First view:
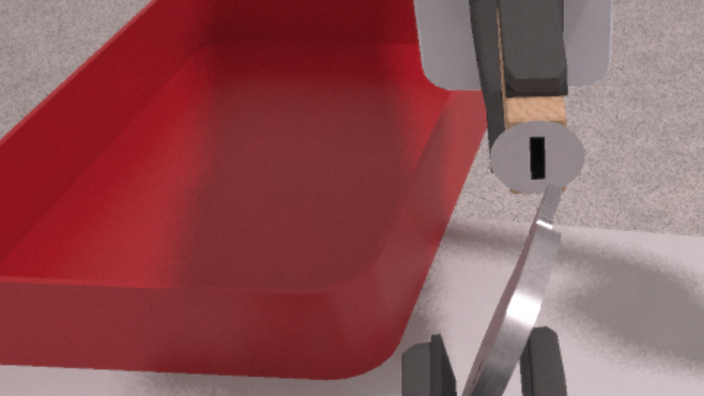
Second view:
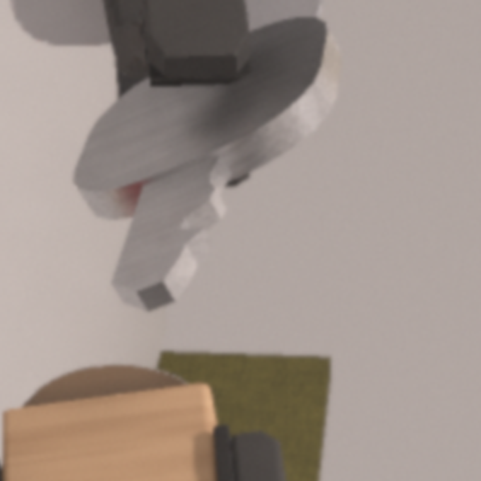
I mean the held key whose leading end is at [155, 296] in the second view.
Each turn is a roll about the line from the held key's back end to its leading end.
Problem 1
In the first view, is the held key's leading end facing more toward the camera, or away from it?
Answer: away

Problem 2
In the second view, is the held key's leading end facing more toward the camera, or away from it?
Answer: toward

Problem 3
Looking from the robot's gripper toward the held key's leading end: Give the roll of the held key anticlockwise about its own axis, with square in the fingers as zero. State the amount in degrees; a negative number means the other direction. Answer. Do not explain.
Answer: -29

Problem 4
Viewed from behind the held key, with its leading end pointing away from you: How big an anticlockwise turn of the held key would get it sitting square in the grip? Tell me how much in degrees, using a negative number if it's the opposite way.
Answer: 29

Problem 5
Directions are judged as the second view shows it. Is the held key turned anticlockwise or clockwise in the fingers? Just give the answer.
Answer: anticlockwise
